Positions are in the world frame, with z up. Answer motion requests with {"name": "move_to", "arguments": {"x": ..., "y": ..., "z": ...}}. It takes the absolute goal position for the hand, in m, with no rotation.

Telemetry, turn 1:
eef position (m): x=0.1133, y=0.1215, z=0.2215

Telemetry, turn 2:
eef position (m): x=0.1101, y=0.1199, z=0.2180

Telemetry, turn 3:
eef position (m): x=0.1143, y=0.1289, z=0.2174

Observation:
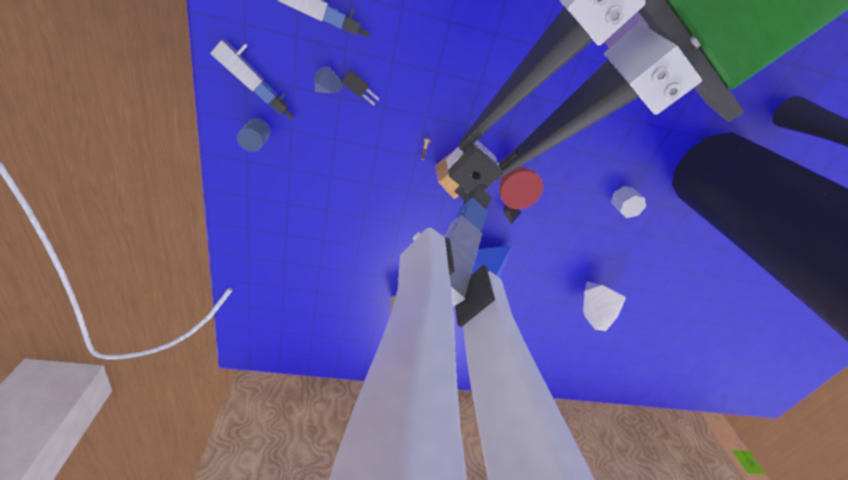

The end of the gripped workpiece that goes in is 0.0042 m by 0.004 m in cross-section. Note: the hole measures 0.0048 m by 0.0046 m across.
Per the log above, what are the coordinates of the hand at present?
x=0.1143, y=0.1289, z=0.2174

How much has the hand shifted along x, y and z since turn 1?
x=0.0010, y=0.0074, z=-0.0041
